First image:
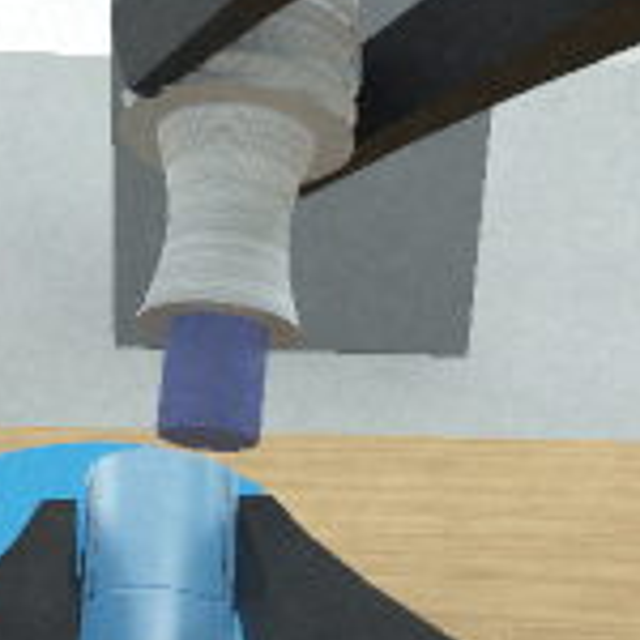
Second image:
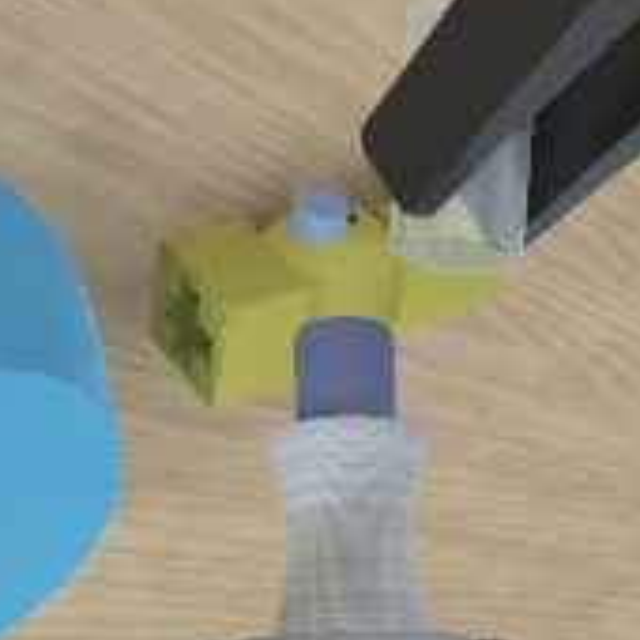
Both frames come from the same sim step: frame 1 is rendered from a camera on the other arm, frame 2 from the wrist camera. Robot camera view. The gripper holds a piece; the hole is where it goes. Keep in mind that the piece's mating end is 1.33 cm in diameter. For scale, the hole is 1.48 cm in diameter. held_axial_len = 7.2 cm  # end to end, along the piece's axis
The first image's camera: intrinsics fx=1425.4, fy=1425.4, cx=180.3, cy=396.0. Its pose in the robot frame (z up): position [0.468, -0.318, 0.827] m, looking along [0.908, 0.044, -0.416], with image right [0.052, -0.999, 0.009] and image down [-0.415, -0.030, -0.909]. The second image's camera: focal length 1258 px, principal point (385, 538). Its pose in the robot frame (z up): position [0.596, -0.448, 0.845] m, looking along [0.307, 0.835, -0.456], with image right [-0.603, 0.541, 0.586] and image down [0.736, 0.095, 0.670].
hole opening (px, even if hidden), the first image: (164, 477)
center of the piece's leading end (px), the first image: (207, 439)
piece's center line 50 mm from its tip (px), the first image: (241, 83)
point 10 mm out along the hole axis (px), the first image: (168, 399)
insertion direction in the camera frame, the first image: [-0.05, 0.90, -0.42]
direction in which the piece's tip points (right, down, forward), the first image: [-0.10, 0.96, -0.26]
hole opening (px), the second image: (455, 254)
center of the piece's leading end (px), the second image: (343, 333)
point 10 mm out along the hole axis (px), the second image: (449, 329)
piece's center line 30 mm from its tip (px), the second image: (349, 555)
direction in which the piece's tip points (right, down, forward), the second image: [-0.03, -0.98, 0.20]
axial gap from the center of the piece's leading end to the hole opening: 11 mm
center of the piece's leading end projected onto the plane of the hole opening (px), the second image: (350, 253)
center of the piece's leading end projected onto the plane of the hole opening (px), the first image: (204, 520)
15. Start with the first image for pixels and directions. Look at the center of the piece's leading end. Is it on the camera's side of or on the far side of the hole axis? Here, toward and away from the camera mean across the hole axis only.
far side
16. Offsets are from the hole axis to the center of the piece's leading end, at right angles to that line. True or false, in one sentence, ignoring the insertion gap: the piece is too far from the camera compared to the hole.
True, it is too far from the camera.
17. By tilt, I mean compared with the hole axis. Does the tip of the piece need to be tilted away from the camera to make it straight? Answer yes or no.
no
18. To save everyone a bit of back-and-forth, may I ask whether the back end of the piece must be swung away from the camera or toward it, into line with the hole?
Away
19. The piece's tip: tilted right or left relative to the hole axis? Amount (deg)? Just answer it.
left, 2.9°
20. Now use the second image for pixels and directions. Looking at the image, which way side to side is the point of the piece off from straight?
Left
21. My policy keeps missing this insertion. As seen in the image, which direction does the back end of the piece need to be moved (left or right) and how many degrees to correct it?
Left, 6.3 degrees
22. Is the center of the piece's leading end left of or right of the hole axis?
left
